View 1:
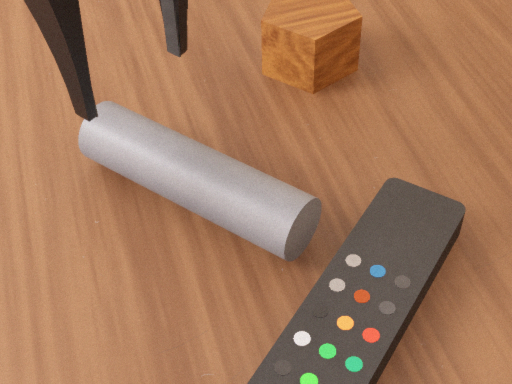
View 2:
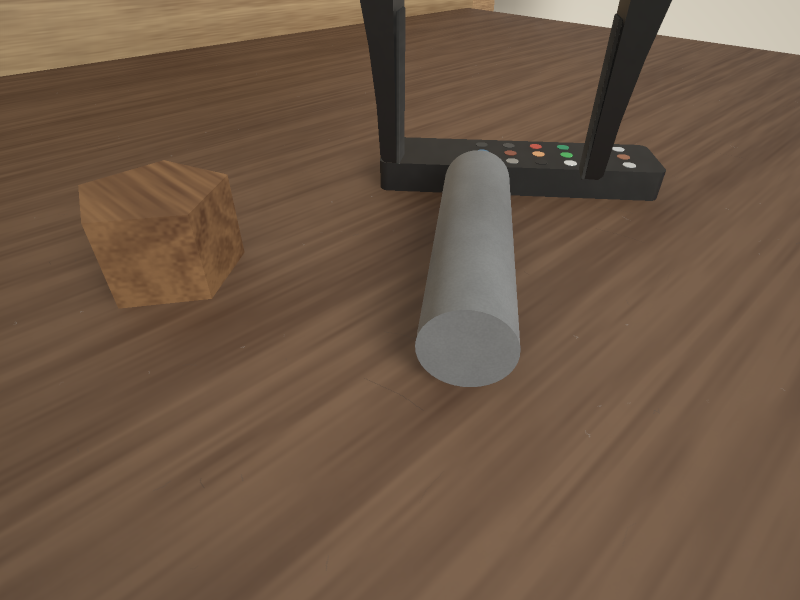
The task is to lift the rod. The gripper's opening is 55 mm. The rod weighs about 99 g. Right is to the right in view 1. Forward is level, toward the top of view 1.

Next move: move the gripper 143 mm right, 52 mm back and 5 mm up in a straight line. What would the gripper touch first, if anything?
Nothing
